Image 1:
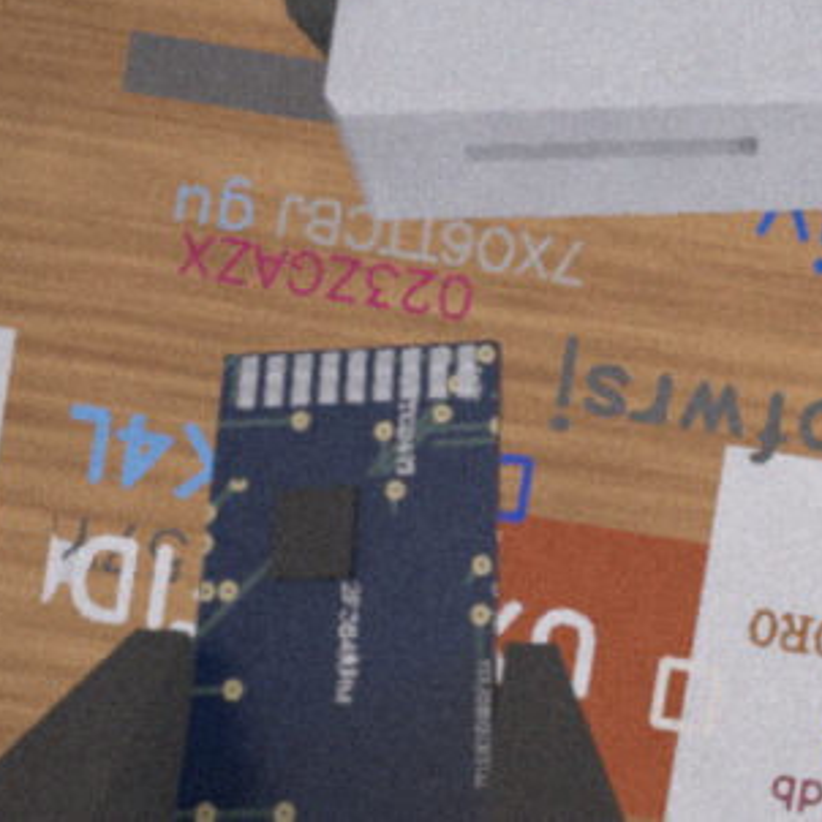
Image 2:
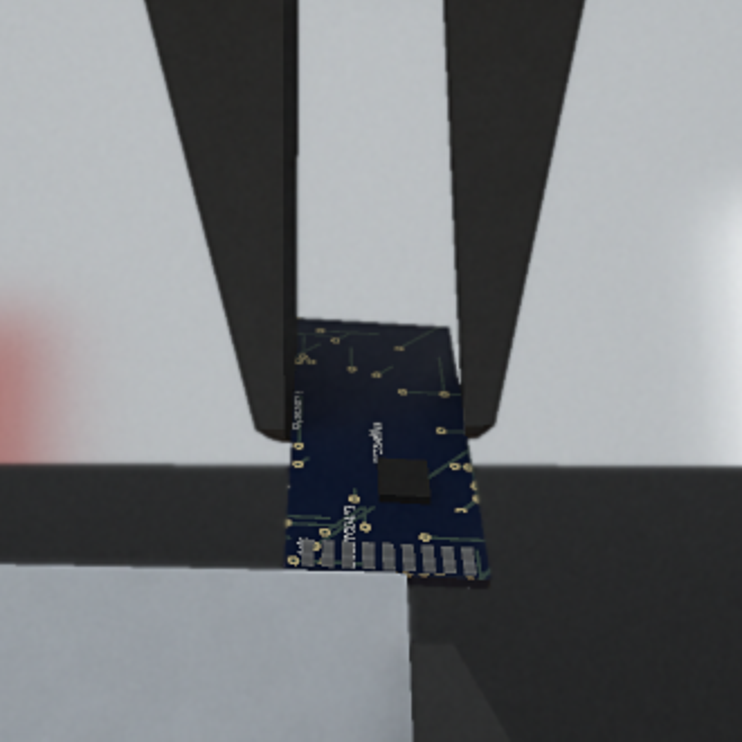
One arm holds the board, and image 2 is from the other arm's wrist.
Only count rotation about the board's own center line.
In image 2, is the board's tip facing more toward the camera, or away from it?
toward

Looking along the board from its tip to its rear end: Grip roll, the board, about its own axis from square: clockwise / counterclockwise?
clockwise
